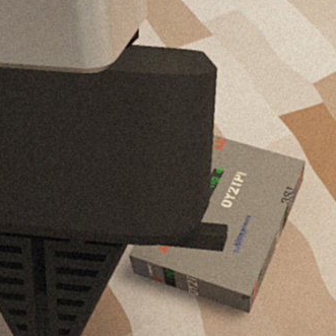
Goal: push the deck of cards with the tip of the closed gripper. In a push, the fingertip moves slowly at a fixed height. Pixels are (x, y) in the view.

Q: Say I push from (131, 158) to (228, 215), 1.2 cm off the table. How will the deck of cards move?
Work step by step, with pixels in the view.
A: In the view, it goes mostly right.
The center of mass is at (222, 214).
The push's line passes through the center of mass.
Pushing right, through the center of mass, slides it with almost no turn.
Answer: It slides along with almost no turn.
